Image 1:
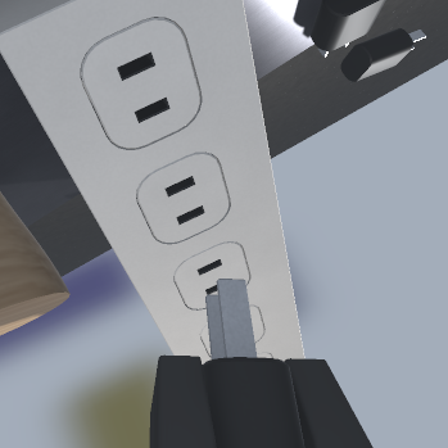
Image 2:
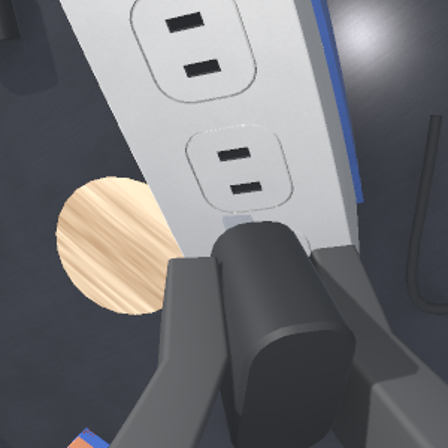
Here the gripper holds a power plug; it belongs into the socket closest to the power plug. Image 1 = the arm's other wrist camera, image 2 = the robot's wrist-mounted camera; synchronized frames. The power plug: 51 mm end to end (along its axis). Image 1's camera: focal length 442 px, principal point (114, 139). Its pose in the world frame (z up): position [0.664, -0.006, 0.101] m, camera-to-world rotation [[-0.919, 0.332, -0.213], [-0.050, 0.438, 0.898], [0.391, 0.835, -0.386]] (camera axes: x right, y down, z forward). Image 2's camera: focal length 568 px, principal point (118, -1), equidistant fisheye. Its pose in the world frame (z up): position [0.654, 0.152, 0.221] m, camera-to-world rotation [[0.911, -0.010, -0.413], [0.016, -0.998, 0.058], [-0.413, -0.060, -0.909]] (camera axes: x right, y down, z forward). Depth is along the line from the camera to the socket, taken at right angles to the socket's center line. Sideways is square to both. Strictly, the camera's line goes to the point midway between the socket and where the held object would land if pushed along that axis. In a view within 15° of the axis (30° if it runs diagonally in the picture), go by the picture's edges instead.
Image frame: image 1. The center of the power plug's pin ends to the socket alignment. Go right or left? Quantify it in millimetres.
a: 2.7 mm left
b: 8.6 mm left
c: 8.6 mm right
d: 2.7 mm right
d
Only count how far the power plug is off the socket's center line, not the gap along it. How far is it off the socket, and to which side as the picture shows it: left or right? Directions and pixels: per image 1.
2.7 mm to the left
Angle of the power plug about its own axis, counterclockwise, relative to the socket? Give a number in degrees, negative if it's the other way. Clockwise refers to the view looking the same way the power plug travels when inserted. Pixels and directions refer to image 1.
-20
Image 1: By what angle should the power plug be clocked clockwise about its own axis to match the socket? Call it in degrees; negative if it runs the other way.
-20
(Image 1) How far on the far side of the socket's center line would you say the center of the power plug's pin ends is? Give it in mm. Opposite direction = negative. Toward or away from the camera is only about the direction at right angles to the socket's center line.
2.9
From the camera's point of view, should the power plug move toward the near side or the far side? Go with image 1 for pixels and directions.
Toward the near side.
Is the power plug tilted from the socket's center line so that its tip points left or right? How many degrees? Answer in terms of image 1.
right, 23°
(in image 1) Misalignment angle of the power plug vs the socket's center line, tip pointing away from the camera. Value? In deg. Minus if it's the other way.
-13
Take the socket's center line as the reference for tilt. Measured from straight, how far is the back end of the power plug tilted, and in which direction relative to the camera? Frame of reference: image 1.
13°, away from the camera
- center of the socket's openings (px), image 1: (185, 201)
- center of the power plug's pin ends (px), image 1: (224, 287)
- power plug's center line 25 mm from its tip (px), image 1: (239, 408)
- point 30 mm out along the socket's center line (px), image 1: (235, 285)
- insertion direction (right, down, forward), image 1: [-0.26, -0.54, 0.80]
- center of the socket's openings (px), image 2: (240, 171)
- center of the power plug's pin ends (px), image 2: (234, 241)
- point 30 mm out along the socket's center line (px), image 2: (226, 260)
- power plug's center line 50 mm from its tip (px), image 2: (291, 395)
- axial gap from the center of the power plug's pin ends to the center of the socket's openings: 27.4 mm
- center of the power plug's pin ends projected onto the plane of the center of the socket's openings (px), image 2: (245, 161)
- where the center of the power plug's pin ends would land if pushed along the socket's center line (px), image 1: (181, 211)
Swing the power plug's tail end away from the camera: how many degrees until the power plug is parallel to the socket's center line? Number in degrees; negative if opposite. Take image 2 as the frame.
22
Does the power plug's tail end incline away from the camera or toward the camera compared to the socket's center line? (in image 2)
toward
